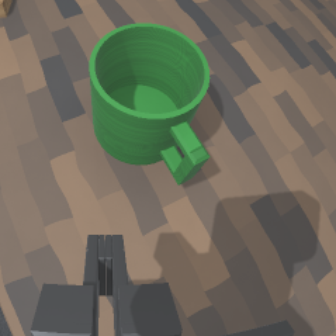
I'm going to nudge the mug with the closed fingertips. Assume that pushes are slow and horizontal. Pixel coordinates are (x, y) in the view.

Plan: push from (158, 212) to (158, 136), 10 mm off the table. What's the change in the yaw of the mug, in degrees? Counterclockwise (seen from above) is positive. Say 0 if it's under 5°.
14
